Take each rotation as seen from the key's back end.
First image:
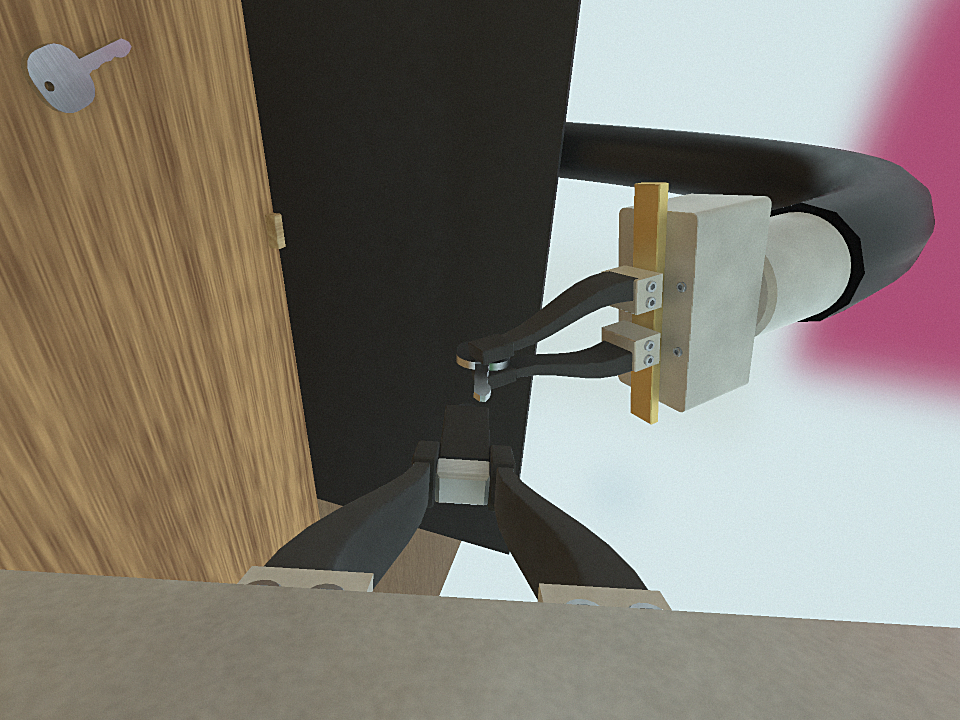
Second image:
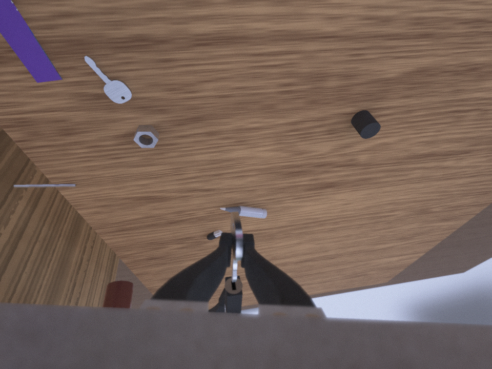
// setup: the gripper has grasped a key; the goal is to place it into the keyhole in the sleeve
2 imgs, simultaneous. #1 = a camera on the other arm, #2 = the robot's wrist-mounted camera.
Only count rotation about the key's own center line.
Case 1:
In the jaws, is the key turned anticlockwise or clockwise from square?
Anticlockwise
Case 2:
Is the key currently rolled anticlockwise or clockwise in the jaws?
Anticlockwise
